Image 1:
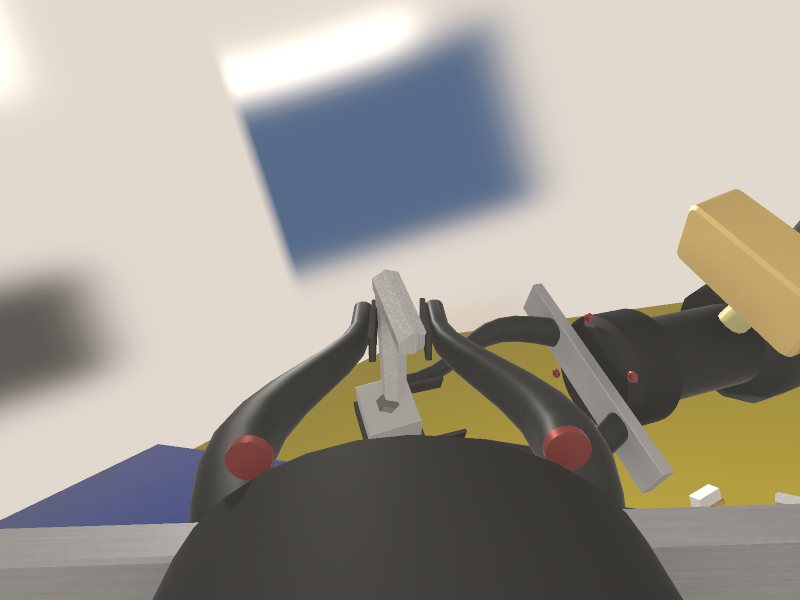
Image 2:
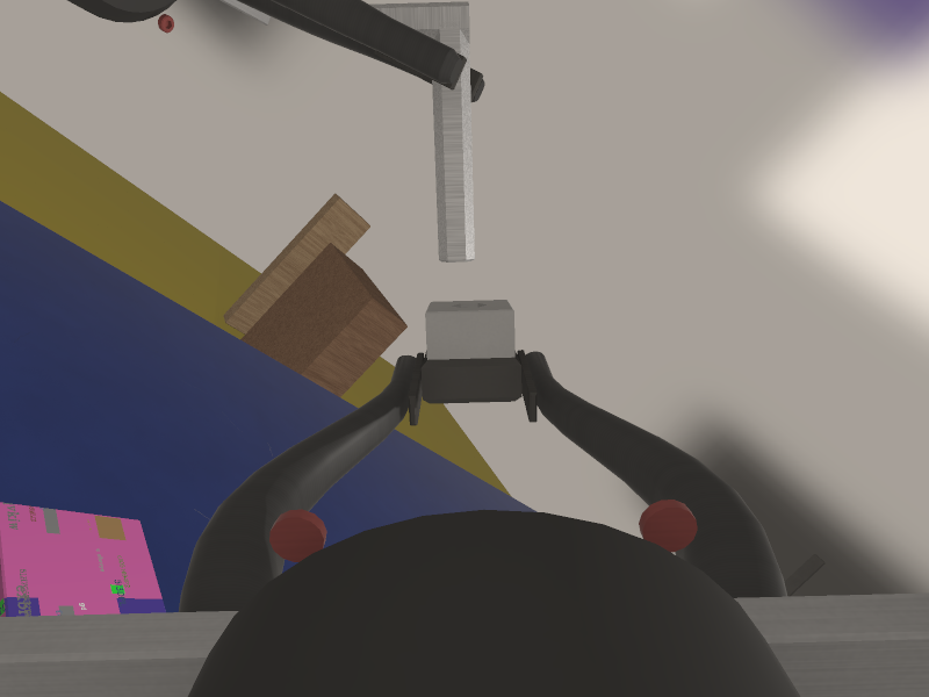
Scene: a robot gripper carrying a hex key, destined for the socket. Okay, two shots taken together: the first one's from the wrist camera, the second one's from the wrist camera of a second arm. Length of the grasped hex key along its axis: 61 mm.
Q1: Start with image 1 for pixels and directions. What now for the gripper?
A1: Move the hex key 2.7 mm to the left and 2.3 mm further from the camera. Then push it straight in.
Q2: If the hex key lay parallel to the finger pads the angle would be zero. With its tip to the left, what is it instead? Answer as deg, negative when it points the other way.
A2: 0
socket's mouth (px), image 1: (387, 402)
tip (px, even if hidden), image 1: (394, 392)
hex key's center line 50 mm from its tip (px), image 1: (390, 306)
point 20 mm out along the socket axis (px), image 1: (386, 375)
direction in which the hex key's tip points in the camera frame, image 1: [0.01, 0.66, 0.75]
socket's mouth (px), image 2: (469, 305)
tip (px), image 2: (456, 261)
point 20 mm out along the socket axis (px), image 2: (467, 229)
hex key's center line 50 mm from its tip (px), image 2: (450, 52)
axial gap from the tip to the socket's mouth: 11.9 mm
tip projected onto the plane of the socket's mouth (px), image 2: (458, 306)
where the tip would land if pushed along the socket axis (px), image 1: (394, 407)
